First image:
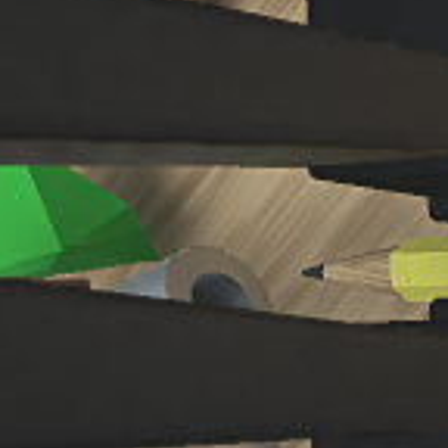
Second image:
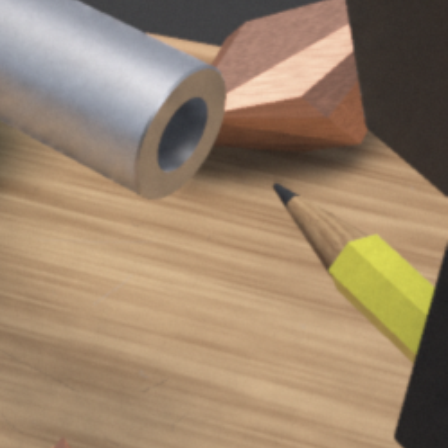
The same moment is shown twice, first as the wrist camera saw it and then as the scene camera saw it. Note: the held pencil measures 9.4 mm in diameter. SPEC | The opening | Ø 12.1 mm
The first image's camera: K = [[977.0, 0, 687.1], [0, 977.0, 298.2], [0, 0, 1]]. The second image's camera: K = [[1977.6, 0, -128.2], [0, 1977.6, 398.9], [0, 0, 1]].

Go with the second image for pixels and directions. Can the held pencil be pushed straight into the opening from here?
No. Tilt the held pencil's tail end 12 degrees toward the top of the picture and 16 degrees further from the camera, pivoting on its leading end. Then push it straight in.
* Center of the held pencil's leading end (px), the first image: [303, 272]
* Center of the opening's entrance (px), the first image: [223, 306]
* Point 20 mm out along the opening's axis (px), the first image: [314, 261]
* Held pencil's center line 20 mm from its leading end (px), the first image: [410, 270]
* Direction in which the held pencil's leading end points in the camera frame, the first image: [-0.93, 0.01, 0.36]
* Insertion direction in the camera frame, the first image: [-0.87, 0.35, 0.34]
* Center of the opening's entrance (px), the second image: [182, 134]
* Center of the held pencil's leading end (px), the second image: [275, 185]
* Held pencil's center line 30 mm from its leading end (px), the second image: [402, 305]
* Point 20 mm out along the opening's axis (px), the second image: [293, 191]
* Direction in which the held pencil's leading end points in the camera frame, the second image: [-0.43, -0.60, 0.67]
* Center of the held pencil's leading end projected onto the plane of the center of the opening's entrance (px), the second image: [179, 136]
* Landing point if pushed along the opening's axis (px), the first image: [224, 311]
